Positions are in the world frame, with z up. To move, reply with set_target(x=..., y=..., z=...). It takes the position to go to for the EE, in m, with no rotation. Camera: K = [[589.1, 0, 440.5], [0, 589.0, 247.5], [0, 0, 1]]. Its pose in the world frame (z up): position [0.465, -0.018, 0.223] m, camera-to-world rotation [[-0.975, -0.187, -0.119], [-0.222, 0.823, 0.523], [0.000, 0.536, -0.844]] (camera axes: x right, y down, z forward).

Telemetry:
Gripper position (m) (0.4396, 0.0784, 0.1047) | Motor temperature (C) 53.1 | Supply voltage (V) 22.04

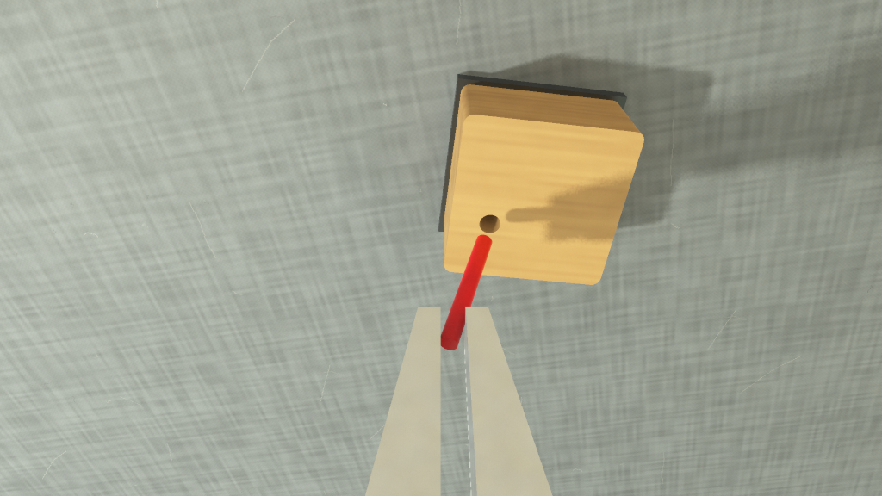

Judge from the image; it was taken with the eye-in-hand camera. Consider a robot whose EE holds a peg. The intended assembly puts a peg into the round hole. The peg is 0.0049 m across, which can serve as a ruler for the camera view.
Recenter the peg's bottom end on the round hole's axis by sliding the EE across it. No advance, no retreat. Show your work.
Now at (0.4396, 0.0784, 0.1047)
Move by (-0.0026, 0.0003, 0.0000)
x: 0.4396 - 0.0026 = 0.4370
y: 0.0784 + 0.0003 = 0.0787
z: 0.1047 + 0.0000 = 0.1047
=> set_target(x=0.4370, y=0.0787, z=0.1047)
